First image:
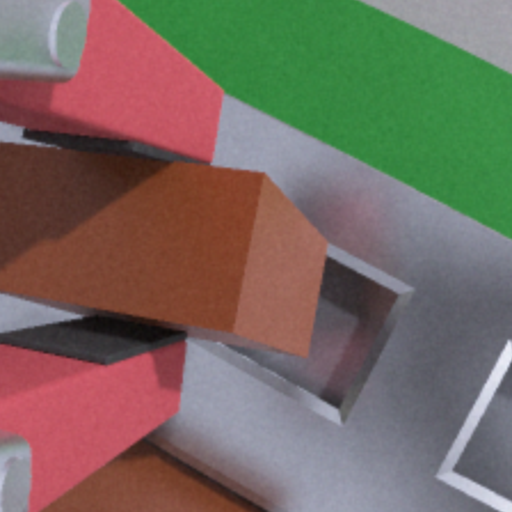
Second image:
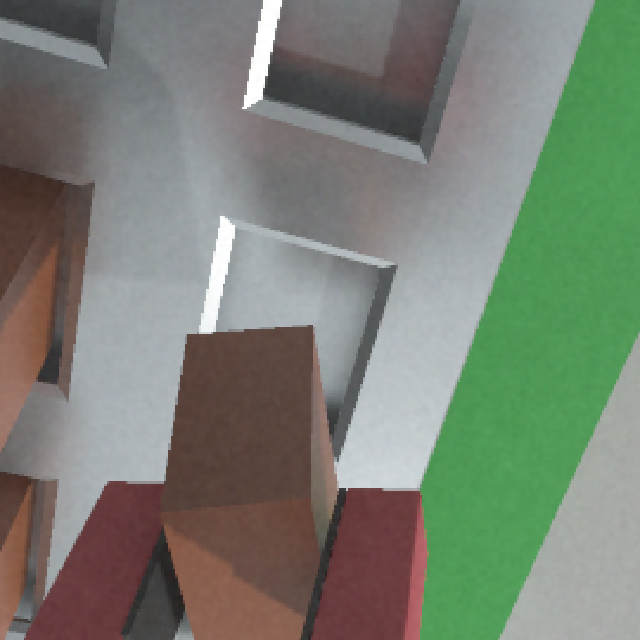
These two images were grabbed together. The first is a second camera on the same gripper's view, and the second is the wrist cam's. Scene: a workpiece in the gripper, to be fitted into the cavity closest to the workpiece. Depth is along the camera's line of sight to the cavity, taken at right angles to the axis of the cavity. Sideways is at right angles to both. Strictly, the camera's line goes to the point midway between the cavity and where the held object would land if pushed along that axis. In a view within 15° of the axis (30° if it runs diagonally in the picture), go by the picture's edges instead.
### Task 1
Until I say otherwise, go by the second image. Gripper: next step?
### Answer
Tilt the workpiece's rear end 6° left and 4° away from the camera, pivoting on its leading end. Roll it 19° clockwise, as seen from its rear end. Move the workpiece 4.0 mm away from the camera. Then guide it straight in.
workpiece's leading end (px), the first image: [209, 282]
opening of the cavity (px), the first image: [269, 298]
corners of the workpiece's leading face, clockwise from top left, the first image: [121, 212], [328, 242], [307, 358], [98, 320]
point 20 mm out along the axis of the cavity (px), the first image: [237, 297]
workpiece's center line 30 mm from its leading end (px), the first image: [127, 241]
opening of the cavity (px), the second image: [284, 349]
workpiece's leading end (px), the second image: [268, 425]
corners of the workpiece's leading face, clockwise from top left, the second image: [186, 334], [313, 324], [340, 505], [228, 516]
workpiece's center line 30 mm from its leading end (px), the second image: [259, 571]
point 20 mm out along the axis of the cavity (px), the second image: [264, 430]
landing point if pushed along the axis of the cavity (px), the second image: [291, 329]
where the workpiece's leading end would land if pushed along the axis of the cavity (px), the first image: [249, 286]
